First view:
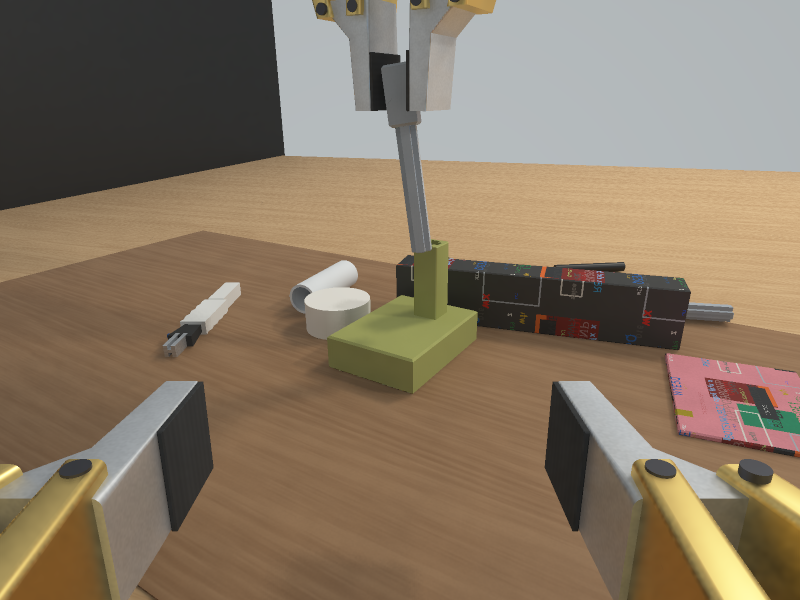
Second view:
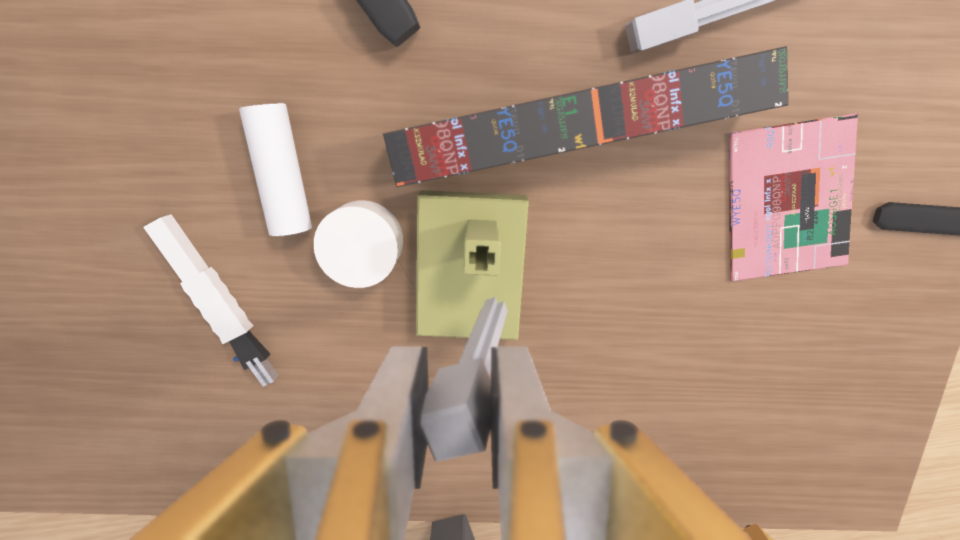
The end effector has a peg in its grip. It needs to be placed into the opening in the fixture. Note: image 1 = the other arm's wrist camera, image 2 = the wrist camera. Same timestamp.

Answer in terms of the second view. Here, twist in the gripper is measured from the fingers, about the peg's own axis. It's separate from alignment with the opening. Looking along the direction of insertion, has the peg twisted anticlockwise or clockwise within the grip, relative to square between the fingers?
anticlockwise
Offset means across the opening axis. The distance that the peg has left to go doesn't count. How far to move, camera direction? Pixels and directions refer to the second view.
18.9 mm toward the camera.
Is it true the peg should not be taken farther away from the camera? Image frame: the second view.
Yes
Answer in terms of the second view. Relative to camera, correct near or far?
Near
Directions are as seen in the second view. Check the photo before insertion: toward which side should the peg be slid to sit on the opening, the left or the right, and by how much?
The left, 3.7 mm
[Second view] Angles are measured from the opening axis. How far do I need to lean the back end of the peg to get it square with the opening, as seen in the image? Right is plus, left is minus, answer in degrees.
9°
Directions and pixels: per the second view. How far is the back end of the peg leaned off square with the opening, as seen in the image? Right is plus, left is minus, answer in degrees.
-9°
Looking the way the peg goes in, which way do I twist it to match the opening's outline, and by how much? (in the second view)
Clockwise, 23°
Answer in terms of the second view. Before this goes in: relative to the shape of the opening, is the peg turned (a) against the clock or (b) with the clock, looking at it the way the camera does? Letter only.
a
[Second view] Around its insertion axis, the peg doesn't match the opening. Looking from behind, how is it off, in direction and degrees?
Counter-clockwise by 23°
